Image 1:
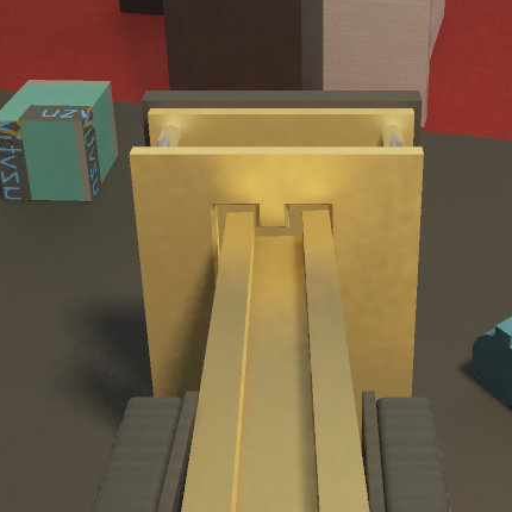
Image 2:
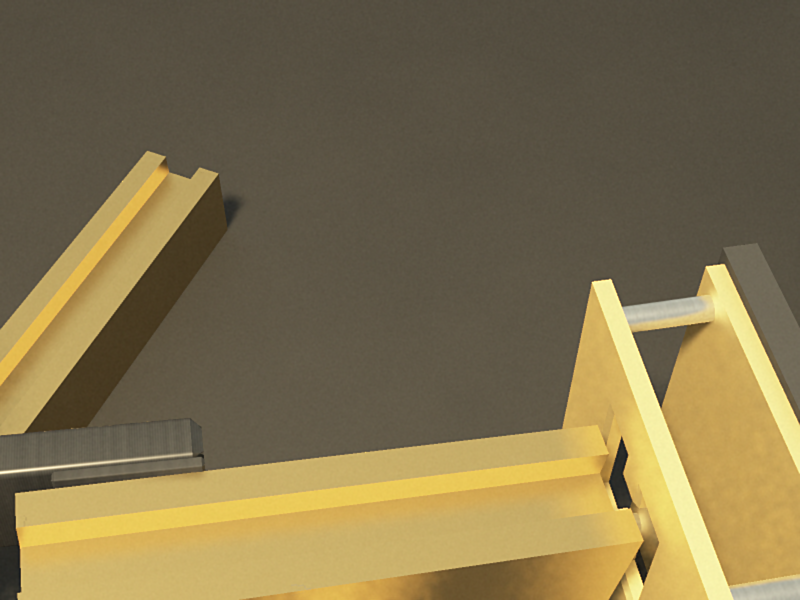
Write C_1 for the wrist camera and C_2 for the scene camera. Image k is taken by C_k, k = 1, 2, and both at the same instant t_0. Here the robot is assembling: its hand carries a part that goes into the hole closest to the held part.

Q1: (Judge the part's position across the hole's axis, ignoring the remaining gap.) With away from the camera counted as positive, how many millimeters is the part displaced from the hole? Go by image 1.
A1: -2.6 mm
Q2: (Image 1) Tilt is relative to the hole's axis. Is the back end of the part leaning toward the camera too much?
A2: Yes
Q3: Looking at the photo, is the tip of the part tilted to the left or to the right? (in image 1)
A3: To the left.
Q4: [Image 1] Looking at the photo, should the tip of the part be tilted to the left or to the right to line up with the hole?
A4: To the right.
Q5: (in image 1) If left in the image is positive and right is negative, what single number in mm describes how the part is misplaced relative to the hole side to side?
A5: -1.4 mm
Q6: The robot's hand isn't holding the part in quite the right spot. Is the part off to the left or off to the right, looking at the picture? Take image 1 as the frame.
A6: It's off to the right.
